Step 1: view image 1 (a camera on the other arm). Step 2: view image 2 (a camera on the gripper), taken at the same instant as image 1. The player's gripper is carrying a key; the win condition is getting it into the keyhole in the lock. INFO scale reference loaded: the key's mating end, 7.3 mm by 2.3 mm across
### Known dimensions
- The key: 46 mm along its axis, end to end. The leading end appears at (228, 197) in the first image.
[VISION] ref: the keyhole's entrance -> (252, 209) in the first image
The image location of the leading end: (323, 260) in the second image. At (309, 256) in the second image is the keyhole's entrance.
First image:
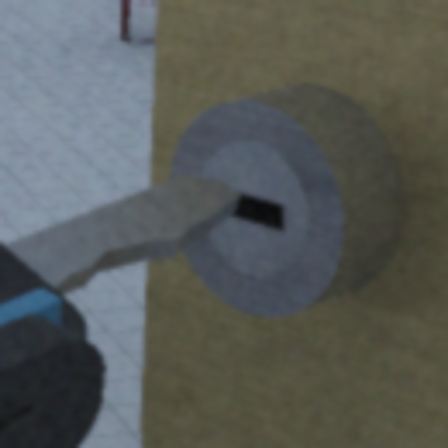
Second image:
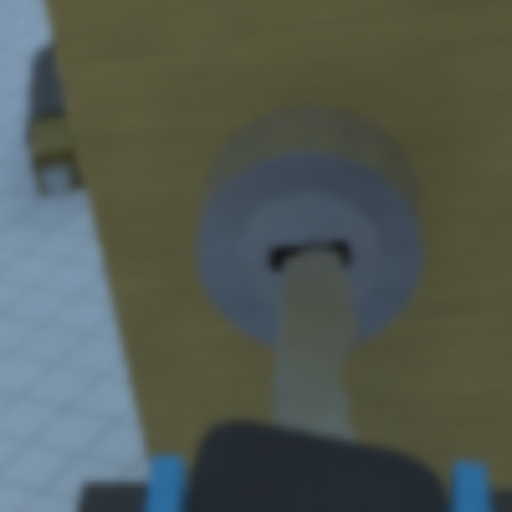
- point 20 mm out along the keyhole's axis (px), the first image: (113, 254)
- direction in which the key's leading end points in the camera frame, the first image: [0.70, -0.21, 0.68]
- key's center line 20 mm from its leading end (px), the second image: (321, 396)
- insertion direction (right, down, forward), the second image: [0.01, -0.62, 0.78]
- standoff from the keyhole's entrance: 6.1 mm
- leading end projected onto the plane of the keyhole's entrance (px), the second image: (324, 227)
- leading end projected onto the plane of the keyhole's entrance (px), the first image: (268, 185)
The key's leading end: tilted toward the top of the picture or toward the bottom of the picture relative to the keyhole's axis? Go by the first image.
up
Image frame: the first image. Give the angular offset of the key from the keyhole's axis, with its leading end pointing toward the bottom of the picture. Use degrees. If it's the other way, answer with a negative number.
-3
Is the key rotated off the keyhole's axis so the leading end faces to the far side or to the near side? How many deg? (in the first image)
near side, 2°
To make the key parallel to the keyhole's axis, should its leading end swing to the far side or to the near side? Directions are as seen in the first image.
far side
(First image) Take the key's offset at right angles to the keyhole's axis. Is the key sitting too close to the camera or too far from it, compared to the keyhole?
Too close
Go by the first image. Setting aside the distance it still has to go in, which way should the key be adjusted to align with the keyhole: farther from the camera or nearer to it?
Farther
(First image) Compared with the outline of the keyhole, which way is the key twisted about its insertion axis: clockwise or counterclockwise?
It's twisted clockwise.
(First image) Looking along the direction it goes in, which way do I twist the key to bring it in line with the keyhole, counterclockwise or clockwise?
Twist it 21° counterclockwise.
